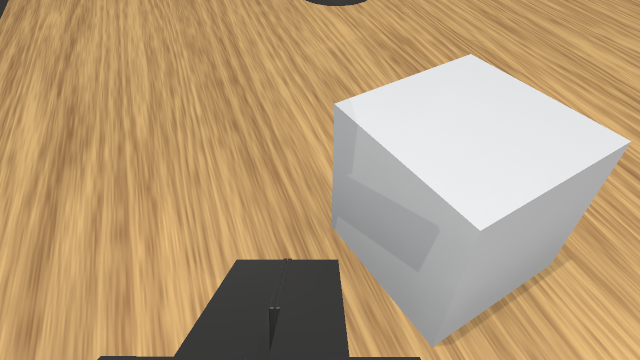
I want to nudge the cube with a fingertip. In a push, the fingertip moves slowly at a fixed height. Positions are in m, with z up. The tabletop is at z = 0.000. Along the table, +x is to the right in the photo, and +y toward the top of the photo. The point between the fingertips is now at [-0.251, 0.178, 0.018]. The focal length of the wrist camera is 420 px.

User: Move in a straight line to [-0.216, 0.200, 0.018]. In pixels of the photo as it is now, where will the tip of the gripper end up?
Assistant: [398, 238]

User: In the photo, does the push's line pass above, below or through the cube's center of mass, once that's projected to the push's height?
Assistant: Through it

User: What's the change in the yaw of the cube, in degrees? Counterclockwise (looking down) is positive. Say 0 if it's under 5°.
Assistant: 0
